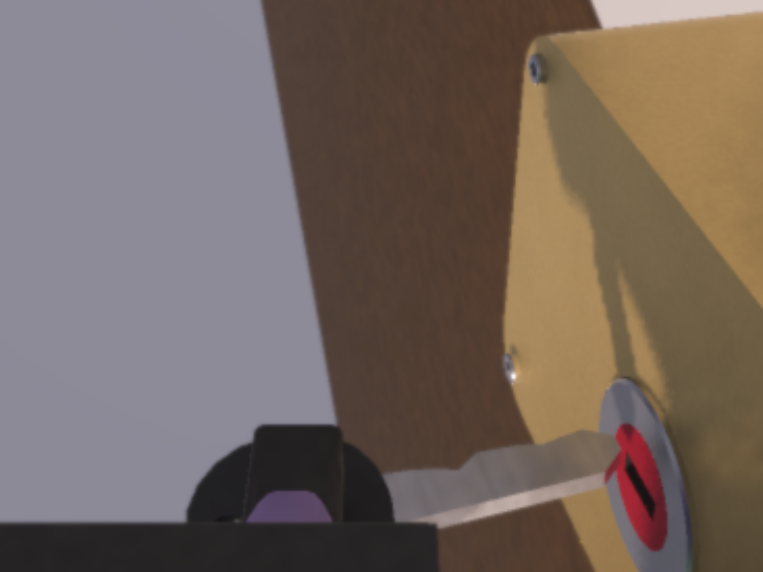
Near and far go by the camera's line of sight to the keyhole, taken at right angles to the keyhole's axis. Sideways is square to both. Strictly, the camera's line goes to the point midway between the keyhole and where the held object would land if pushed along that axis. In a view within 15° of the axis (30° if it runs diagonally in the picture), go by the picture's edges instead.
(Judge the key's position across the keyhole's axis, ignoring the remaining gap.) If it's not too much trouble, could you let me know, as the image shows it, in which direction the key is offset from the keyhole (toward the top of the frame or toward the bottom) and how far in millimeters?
Toward the top of the frame, 4 mm
